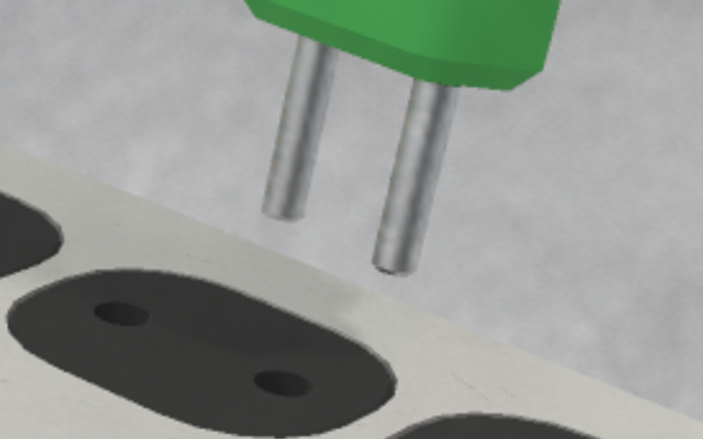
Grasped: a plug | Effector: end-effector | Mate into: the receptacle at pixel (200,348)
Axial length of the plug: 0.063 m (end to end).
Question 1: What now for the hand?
Tilt the plug's rear end 2 degrees left and 10 degrees towards the camera, pivoting on its tip. Twist it 23 degrees counterclockwise, as seen from its rear end. Move the plug 1.09 cm left and 1.31 cm towards the camera. Then push it straight in.

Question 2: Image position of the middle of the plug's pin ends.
(334, 243)

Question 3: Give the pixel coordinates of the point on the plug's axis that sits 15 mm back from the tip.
(370, 87)

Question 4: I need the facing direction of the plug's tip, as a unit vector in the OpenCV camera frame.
[-0.18, 0.90, 0.41]

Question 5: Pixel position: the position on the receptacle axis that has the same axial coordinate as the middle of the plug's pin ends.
(212, 275)

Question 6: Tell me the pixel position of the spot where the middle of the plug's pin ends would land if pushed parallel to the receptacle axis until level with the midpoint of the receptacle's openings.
(321, 313)
